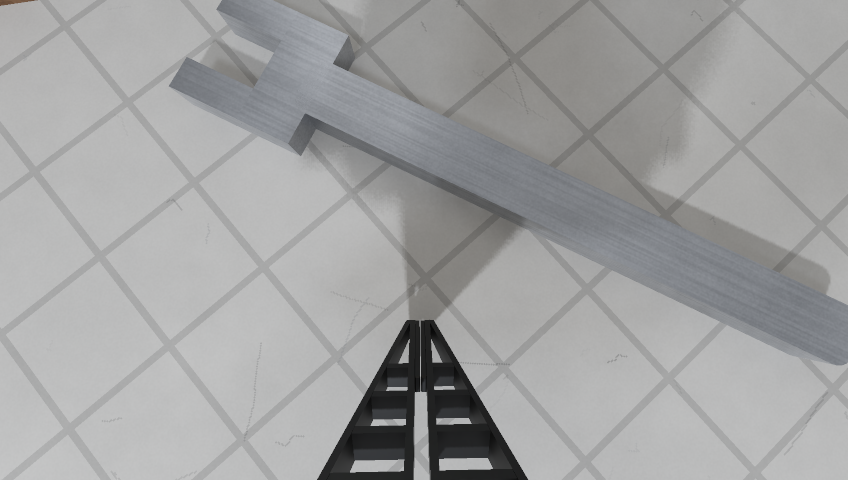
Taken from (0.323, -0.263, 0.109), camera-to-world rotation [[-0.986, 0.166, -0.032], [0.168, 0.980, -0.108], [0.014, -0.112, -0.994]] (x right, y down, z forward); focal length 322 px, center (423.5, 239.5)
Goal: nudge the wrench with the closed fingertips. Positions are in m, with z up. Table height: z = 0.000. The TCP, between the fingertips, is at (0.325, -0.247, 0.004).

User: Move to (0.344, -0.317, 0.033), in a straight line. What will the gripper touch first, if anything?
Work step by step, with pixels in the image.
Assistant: Path of the gripper's tip: (420, 326) to (298, 78)
Height above the table: 0.004 m to 0.033 m
Nothing is in the way.
Answer: Nothing
